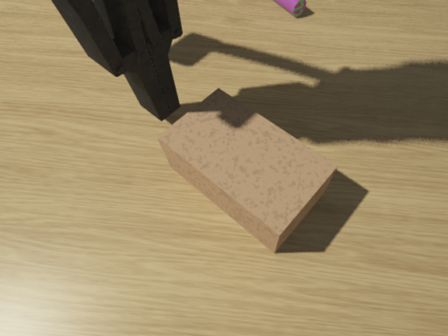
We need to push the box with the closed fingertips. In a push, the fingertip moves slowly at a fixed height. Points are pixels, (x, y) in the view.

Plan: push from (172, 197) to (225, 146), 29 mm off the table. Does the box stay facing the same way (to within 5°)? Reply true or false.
false
